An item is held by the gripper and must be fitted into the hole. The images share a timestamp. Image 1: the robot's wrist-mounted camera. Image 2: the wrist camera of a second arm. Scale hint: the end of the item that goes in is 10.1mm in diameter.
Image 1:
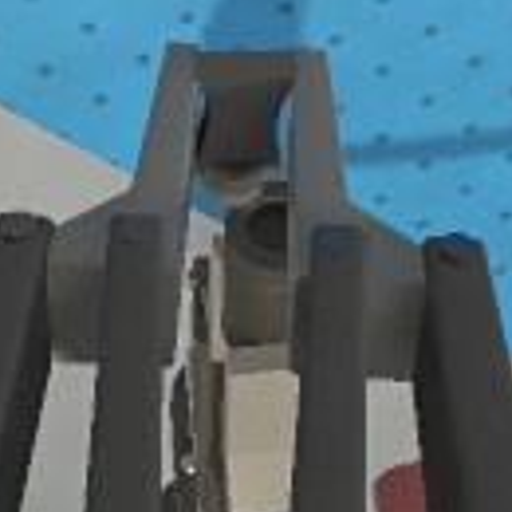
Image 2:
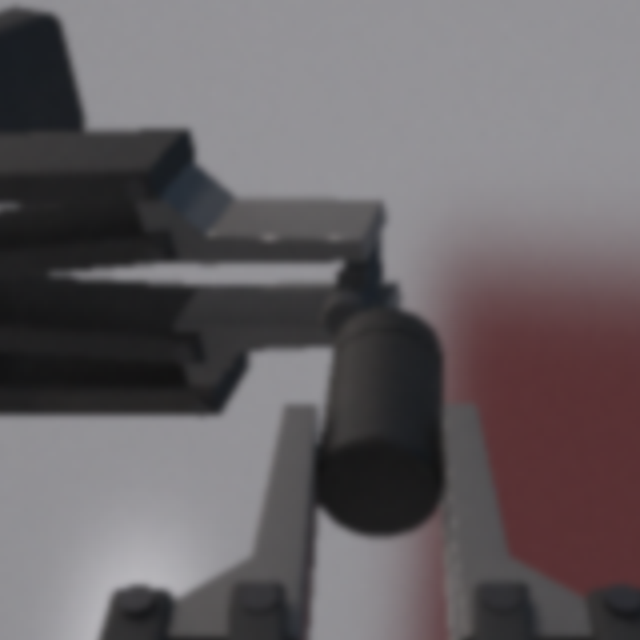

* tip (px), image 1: [231, 184]
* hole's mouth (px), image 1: [276, 223]
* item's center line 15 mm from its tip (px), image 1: [240, 119]
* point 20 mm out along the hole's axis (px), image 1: [282, 157]
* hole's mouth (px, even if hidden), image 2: [388, 354]
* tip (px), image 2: [346, 321]
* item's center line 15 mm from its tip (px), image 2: [359, 279]
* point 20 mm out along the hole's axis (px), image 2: [392, 296]
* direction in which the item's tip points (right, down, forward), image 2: [-0.15, 0.53, -0.83]
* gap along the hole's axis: 26.7 mm
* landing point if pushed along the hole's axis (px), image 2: [336, 400]
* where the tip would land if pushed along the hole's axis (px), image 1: [228, 273]

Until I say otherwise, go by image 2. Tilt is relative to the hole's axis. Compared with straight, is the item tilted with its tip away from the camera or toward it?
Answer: It's tilted with its tip away from the camera.

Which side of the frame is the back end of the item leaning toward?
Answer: Right

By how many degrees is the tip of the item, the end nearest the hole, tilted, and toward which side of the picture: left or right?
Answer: 6° to the left

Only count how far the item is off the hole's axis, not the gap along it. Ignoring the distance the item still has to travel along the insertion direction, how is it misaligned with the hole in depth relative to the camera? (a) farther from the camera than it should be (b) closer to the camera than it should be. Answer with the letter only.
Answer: a

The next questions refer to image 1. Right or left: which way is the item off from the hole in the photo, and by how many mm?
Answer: Left, 8.3 mm

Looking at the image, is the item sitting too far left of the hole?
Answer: Yes
